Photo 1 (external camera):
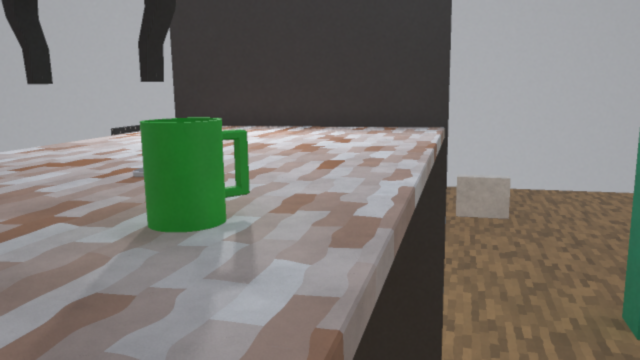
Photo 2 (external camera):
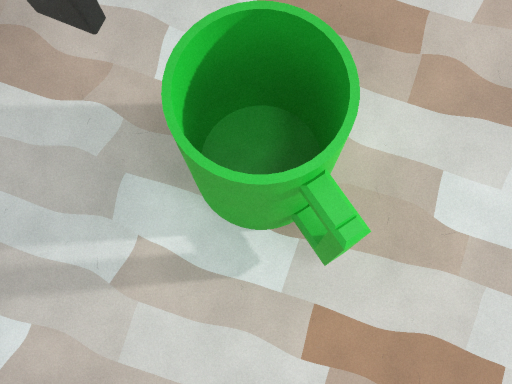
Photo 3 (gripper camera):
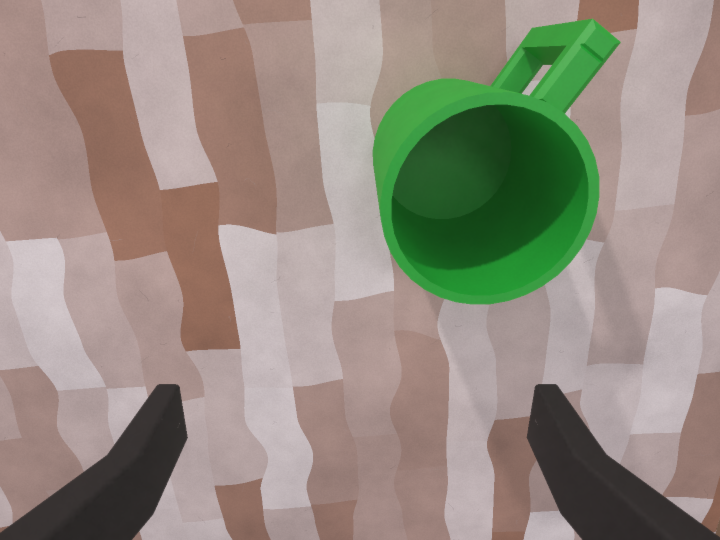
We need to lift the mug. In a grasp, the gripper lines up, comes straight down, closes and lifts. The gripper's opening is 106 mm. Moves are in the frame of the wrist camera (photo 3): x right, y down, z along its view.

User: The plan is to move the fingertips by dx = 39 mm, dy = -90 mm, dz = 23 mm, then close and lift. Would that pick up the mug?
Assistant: Yes.
